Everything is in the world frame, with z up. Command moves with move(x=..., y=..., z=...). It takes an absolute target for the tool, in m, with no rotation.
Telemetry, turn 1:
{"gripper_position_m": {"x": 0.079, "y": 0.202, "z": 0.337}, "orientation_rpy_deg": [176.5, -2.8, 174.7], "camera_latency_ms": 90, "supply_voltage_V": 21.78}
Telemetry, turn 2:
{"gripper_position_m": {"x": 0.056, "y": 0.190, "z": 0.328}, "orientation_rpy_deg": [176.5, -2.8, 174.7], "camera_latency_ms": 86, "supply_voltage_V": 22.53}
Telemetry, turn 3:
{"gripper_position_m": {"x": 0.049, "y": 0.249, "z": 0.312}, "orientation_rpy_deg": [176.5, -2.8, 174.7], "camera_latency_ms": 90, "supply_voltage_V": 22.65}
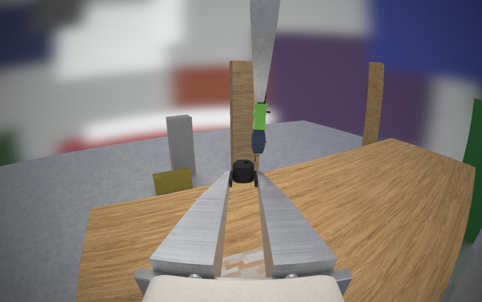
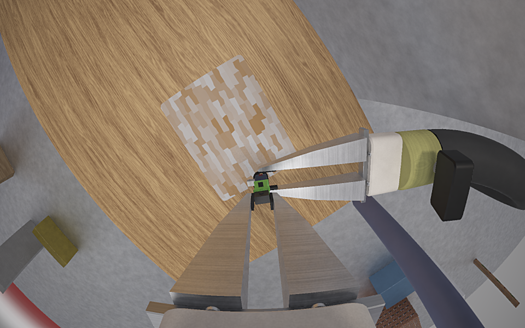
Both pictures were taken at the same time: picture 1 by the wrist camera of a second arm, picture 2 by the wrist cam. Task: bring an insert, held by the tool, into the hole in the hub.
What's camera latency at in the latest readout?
90 ms
